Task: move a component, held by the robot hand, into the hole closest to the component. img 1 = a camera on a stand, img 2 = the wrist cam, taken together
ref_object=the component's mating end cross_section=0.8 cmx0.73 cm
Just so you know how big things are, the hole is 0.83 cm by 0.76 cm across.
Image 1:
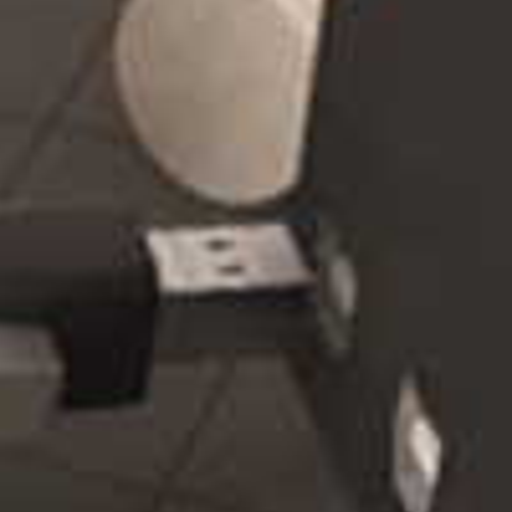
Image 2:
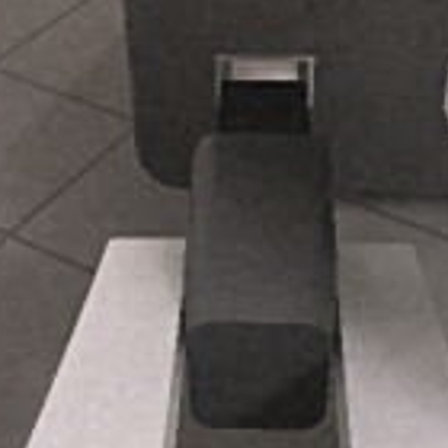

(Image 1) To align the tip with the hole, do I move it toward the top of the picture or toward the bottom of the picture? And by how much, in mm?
down, 0.1 mm
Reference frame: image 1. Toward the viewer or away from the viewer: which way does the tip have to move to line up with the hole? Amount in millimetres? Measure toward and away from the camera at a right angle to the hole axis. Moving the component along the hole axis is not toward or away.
away, 0.1 mm
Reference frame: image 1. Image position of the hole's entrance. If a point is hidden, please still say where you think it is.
[333, 293]
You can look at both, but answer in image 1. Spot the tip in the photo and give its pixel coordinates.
[294, 294]
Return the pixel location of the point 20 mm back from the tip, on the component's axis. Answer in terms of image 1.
[33, 310]
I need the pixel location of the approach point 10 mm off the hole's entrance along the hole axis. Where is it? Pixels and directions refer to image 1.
[203, 301]
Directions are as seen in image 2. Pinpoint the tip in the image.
[264, 111]
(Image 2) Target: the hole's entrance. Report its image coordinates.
[264, 94]
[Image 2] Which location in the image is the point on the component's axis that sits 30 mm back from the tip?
[259, 343]
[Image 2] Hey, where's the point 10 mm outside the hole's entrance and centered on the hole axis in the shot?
[262, 156]
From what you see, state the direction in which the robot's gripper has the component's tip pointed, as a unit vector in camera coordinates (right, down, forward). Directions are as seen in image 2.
[0.02, -0.68, 0.73]
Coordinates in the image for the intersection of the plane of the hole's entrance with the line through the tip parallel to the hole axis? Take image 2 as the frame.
[264, 94]
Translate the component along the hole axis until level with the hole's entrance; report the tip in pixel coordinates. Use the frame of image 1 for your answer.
[333, 292]
